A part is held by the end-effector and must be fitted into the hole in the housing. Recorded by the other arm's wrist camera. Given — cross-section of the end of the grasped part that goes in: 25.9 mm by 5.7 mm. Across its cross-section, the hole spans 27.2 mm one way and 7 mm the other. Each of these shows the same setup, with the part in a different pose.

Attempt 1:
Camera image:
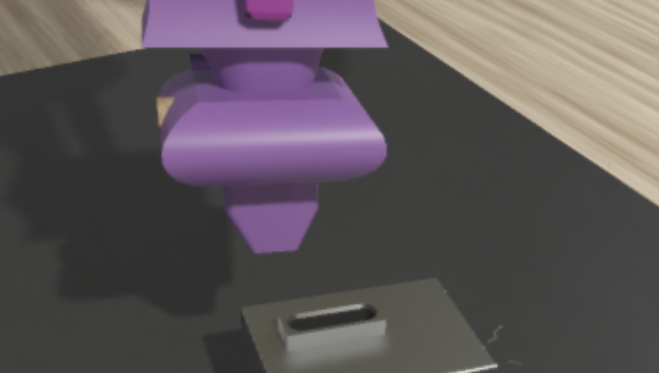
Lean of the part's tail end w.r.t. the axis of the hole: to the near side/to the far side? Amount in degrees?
Far side, 8°
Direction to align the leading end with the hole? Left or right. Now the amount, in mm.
Right, 17.4 mm
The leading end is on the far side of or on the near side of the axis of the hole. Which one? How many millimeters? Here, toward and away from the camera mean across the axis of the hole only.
Near side, 4.8 mm
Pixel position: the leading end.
(274, 249)
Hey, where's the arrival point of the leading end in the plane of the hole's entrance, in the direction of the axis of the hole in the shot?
(276, 326)
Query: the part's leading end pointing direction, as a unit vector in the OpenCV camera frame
[-0.07, 0.88, 0.47]
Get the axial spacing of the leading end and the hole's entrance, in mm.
28.1 mm

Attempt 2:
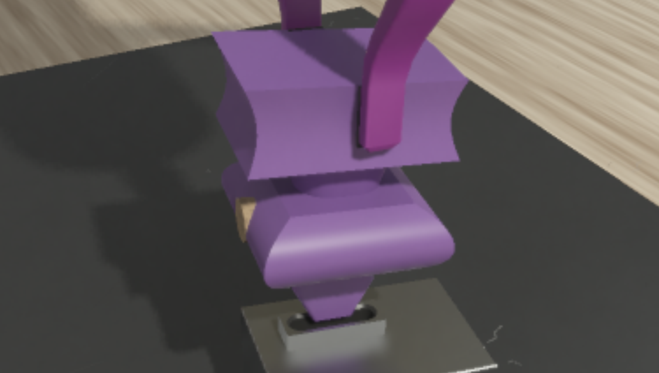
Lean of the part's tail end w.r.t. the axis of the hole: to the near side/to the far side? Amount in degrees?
0°
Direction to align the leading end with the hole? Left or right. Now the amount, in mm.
Right, 0.3 mm
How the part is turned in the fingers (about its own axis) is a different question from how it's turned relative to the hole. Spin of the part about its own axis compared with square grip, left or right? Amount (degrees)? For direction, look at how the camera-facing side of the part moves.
Left, 10°
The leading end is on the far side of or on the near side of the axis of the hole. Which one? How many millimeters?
Far side, 0.5 mm
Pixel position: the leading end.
(332, 315)
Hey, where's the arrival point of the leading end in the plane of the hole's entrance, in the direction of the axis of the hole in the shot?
(332, 316)
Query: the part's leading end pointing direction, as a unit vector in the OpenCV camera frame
[-0.14, 0.80, 0.58]
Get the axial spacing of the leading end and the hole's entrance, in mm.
0.2 mm

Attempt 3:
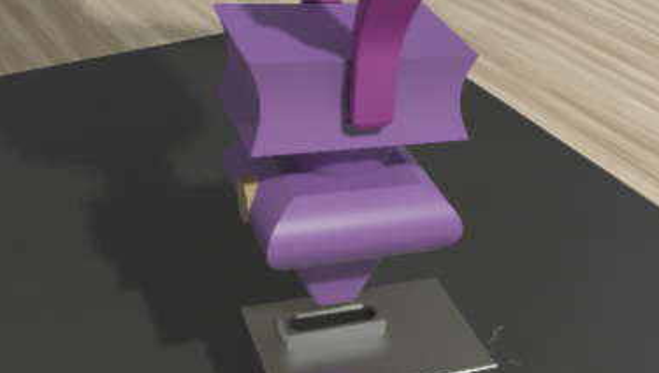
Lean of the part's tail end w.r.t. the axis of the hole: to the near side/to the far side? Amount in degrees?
Near side, 1°
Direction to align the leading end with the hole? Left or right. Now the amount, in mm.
Left, 0.8 mm
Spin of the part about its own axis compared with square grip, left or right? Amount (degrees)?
0°
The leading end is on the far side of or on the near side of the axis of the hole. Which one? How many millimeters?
Near side, 2.6 mm
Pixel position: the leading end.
(335, 299)
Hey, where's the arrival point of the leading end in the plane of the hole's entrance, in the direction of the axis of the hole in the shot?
(335, 322)
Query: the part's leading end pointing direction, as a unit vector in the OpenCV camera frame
[-0.15, 0.80, 0.58]
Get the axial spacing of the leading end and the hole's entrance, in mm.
8.7 mm

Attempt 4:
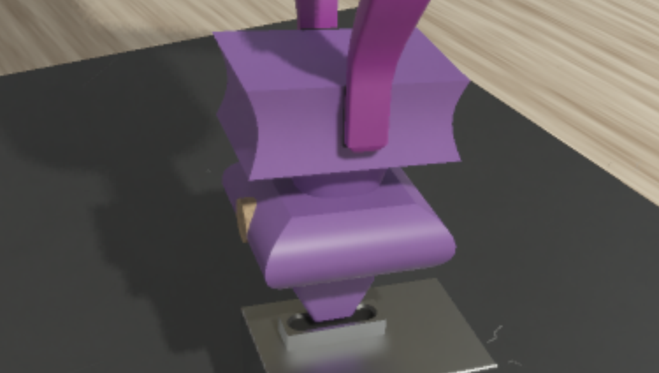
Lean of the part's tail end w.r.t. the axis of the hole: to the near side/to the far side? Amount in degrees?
0°
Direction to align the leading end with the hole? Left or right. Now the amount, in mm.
0.0 mm
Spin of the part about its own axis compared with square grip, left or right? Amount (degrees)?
0°
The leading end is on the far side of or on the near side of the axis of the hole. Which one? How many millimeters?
0.0 mm
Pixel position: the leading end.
(332, 316)
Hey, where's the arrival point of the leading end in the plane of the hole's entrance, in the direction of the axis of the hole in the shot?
(332, 317)
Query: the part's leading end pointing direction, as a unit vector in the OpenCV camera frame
[-0.14, 0.80, 0.58]
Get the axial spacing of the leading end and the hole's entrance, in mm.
0.3 mm

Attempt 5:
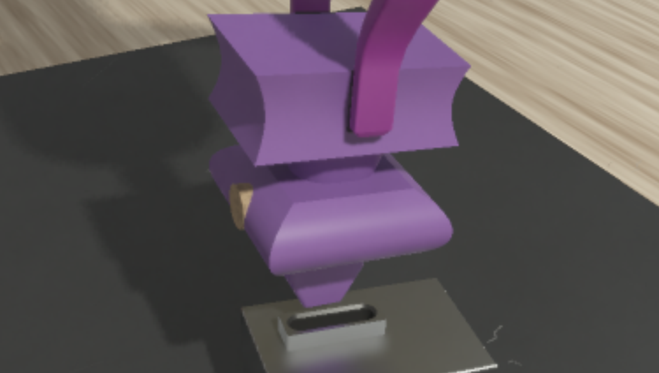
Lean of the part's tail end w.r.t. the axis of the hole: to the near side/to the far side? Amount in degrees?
Near side, 1°
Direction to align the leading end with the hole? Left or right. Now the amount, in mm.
Right, 3.5 mm
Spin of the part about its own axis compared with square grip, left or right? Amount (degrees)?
0°
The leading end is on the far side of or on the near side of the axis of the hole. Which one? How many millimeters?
Far side, 2.6 mm
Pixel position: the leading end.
(321, 301)
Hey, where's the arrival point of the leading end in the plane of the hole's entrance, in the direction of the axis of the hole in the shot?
(321, 311)
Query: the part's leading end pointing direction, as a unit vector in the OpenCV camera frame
[-0.18, 0.80, 0.58]
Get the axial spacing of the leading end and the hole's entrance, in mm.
4.0 mm

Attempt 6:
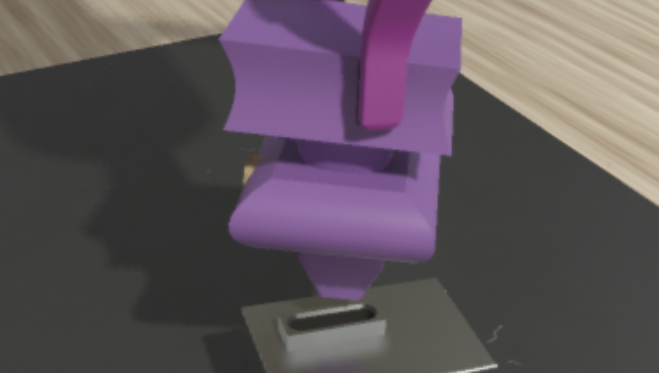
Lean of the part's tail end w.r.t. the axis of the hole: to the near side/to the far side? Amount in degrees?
0°
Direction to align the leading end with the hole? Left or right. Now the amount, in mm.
Left, 2.1 mm
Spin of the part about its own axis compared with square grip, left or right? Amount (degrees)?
Left, 24°
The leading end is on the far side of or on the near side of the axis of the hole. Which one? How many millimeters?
Far side, 0.6 mm
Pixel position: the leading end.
(340, 295)
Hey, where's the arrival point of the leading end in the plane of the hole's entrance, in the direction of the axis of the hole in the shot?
(339, 316)
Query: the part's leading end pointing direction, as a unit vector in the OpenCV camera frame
[-0.15, 0.80, 0.58]
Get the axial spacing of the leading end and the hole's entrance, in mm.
7.9 mm

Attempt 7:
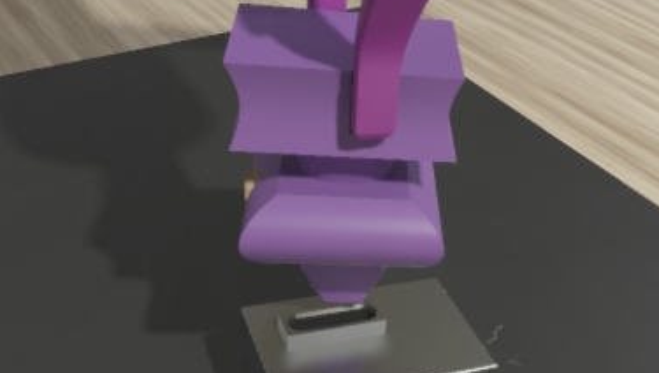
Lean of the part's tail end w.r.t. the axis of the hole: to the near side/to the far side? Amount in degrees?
Near side, 2°
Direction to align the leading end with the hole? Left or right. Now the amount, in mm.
Left, 2.8 mm
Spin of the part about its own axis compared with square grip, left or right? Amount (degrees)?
Left, 16°
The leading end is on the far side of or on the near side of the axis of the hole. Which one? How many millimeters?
Far side, 2.2 mm
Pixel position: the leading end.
(342, 299)
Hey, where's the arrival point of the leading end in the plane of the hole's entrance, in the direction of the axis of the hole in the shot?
(341, 313)
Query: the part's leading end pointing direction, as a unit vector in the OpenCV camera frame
[-0.14, 0.78, 0.61]
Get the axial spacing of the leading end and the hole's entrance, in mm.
5.3 mm

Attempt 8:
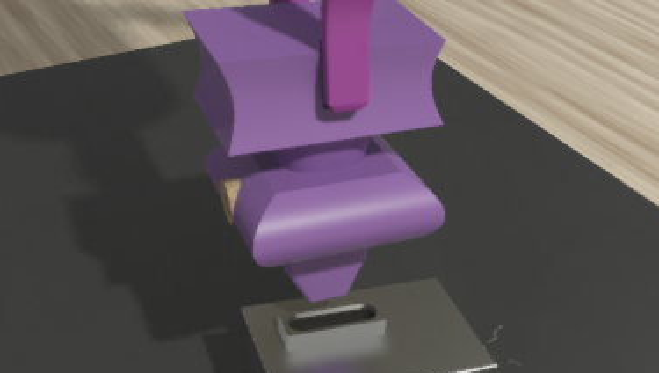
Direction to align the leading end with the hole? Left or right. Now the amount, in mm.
Right, 1.8 mm
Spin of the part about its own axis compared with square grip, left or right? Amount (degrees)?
0°
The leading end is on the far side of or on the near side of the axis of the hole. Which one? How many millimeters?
Far side, 1.3 mm
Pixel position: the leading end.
(327, 295)
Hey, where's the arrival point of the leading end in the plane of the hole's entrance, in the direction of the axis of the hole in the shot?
(327, 314)
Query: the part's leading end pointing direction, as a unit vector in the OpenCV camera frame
[-0.08, 0.81, 0.58]
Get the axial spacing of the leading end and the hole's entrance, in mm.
7.3 mm
